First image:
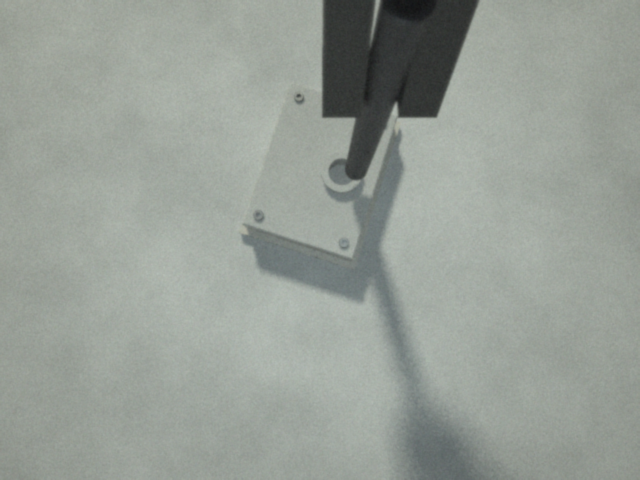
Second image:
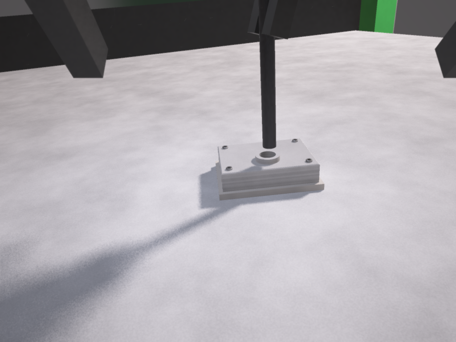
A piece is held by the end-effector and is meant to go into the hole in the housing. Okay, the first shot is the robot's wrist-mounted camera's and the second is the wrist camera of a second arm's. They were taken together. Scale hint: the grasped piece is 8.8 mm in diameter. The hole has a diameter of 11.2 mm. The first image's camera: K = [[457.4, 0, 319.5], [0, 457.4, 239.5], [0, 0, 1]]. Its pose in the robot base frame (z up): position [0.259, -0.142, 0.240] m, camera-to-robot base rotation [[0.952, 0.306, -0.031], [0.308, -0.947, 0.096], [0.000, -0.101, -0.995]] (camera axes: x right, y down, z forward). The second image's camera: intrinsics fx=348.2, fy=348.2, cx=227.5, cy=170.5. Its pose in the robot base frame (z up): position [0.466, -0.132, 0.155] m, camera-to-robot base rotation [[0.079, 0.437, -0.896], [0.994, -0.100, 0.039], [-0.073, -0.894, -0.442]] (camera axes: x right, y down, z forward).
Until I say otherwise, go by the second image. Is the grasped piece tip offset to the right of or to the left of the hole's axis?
Right
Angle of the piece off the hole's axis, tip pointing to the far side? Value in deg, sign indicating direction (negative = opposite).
0
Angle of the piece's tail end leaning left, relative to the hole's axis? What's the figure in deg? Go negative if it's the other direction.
0
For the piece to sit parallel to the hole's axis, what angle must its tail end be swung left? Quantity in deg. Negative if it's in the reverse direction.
0
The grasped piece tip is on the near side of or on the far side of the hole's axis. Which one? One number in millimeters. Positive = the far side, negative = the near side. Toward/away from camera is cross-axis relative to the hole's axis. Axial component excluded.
-5.0
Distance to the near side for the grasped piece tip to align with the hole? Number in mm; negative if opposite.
-5.0
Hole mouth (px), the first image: (342, 171)
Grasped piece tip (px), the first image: (356, 169)
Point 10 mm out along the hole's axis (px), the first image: (343, 165)
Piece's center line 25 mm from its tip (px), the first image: (362, 150)
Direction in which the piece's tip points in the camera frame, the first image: [0.00, 0.10, 0.99]
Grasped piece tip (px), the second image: (269, 146)
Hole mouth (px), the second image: (267, 154)
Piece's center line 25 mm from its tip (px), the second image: (268, 108)
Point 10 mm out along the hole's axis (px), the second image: (267, 140)
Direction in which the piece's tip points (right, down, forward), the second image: [0.07, 0.89, 0.44]
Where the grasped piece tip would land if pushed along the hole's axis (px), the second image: (269, 157)
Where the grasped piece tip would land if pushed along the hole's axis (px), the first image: (354, 174)
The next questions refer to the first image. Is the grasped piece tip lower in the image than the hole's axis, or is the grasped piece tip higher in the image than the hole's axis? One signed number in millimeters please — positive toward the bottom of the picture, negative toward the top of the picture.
1.1
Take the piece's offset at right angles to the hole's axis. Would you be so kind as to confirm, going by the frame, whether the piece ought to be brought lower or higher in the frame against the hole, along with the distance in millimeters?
Higher, 1.1 mm
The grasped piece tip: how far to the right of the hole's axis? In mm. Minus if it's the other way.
5.1
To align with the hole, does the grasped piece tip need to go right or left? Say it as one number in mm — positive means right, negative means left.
-5.1
